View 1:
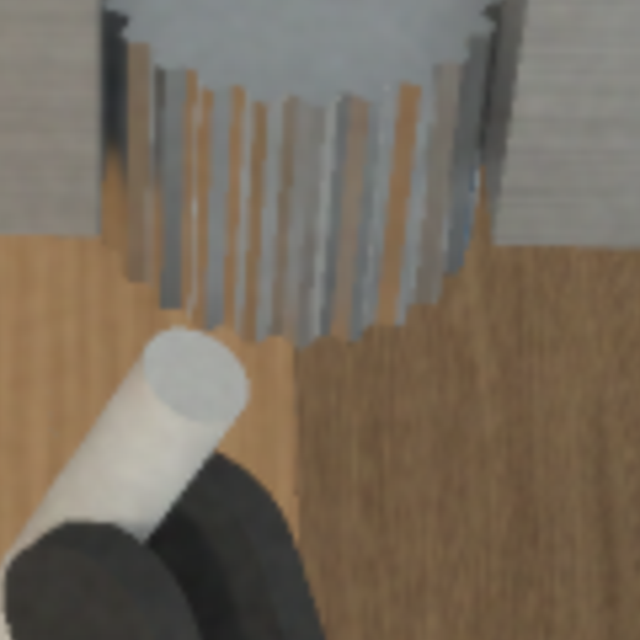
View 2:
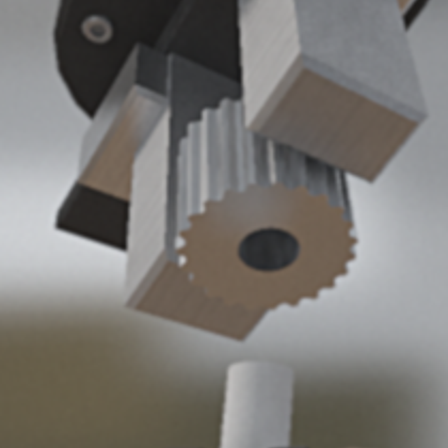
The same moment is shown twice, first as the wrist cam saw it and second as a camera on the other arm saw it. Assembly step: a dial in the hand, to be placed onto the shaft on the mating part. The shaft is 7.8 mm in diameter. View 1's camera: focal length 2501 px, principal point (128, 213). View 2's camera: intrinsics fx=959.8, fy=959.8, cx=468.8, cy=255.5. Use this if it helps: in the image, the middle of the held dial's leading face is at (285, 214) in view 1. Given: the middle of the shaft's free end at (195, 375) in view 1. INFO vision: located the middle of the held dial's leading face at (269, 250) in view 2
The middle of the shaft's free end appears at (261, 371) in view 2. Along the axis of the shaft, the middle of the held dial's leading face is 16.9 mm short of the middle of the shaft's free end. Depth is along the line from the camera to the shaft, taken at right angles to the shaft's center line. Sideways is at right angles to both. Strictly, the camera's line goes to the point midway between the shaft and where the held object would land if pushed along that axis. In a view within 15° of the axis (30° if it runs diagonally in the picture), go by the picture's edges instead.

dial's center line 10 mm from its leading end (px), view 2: (265, 200)
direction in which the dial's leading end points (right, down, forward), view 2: [0.19, 0.70, -0.69]

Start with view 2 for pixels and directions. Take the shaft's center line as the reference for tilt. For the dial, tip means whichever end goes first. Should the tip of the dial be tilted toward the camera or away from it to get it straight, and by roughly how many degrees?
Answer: Away from the camera, 22°

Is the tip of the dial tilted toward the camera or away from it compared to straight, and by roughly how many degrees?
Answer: Toward the camera, 22°

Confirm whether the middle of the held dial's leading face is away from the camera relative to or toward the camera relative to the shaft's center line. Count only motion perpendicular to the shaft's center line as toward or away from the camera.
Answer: away
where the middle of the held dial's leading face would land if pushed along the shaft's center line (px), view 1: (179, 366)
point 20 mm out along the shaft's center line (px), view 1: (325, 192)
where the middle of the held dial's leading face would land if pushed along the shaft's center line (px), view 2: (258, 373)
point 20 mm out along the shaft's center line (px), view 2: (273, 224)

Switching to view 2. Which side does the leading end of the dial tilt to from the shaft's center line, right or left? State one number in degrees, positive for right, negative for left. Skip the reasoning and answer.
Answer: 6

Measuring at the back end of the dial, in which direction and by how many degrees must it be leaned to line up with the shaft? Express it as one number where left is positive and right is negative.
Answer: -6°
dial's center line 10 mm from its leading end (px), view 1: (293, 92)

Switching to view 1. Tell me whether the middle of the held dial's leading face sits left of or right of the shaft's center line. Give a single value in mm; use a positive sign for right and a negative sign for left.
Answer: -1
